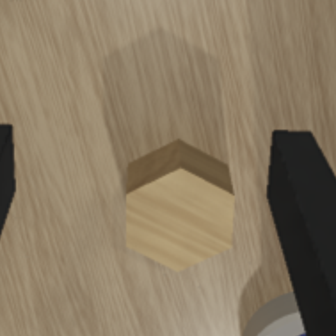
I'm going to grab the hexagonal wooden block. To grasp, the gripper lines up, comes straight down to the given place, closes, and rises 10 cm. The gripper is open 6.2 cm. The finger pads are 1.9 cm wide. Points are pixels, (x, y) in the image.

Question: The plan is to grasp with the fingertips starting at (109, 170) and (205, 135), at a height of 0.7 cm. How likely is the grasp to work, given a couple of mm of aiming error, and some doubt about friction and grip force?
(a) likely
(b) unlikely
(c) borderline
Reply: c
